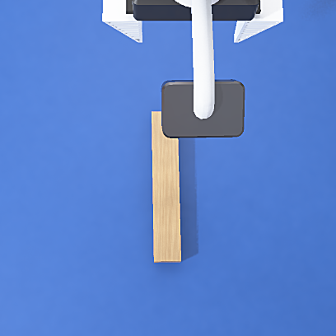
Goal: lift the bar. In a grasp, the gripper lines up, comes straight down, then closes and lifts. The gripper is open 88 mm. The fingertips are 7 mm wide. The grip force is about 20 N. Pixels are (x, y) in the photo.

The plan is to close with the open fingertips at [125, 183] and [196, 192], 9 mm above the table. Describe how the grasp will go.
It's held firmly, and lifts cleanly.
